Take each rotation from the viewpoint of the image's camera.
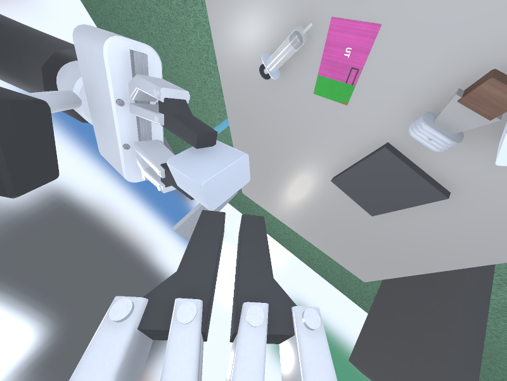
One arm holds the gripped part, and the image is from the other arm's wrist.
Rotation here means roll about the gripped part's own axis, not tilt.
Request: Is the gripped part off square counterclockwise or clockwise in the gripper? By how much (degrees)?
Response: Counterclockwise, 20°

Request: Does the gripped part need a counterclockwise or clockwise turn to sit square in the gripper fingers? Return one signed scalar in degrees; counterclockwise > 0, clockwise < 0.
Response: -20
